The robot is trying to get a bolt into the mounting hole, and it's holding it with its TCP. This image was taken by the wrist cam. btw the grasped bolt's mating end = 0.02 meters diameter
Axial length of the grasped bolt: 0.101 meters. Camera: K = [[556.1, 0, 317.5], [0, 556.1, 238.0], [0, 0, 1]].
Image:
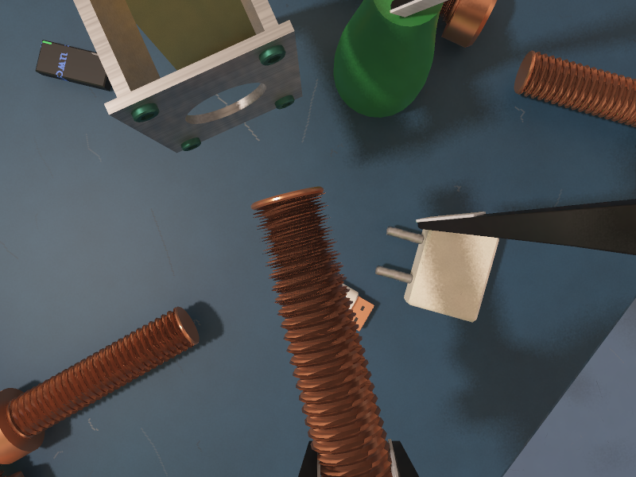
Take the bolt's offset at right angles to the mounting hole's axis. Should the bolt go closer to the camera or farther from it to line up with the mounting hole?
Closer

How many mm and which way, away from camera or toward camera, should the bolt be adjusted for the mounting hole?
9 mm toward the camera.

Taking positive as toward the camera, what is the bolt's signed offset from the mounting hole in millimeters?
-9 mm

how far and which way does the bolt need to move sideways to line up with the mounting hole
4 mm left

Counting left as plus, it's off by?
-4 mm

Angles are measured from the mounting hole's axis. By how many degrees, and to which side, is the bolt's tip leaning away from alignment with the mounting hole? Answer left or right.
10 degrees, right

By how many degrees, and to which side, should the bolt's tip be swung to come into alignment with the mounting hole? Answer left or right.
10 degrees, left
